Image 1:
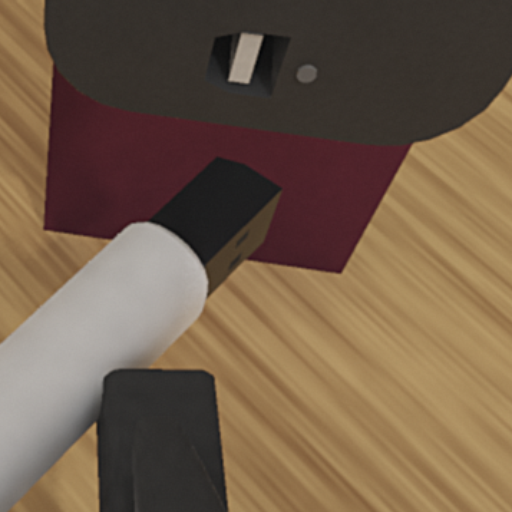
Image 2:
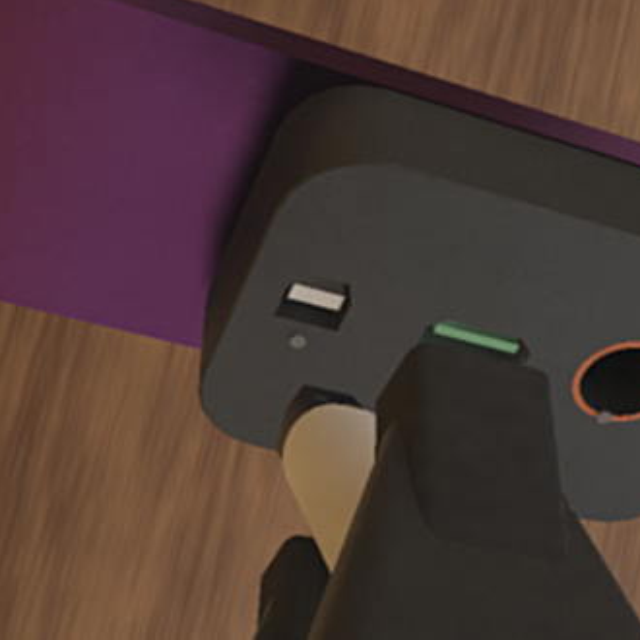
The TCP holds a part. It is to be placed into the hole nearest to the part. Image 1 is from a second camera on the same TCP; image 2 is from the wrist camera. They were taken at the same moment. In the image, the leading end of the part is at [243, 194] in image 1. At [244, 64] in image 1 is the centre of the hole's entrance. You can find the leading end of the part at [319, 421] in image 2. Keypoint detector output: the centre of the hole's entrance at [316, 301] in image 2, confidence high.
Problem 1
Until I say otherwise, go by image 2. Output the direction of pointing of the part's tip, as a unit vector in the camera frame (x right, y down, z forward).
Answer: [-0.23, -0.03, 0.97]
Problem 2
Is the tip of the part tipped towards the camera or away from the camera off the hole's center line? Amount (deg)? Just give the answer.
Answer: away, 32°
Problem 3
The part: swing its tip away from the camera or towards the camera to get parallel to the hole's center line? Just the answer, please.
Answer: towards
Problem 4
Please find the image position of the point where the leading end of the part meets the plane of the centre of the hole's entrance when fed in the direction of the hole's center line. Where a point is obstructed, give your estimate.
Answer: [316, 306]
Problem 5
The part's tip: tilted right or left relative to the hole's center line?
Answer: left
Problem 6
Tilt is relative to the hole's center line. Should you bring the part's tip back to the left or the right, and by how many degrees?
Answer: The right, 10°
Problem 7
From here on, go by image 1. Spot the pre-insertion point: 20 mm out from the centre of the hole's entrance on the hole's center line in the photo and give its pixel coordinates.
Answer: [234, 208]
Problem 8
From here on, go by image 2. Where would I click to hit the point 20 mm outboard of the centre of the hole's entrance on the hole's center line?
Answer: [319, 428]
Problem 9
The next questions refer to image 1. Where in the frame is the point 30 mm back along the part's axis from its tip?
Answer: [34, 397]
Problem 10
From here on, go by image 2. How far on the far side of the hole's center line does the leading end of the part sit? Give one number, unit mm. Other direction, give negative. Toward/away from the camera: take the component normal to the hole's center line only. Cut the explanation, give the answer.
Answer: 0.8
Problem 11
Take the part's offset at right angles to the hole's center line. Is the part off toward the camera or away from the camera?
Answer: away from the camera
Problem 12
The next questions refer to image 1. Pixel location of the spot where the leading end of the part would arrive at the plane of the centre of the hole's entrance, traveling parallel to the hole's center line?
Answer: [252, 62]
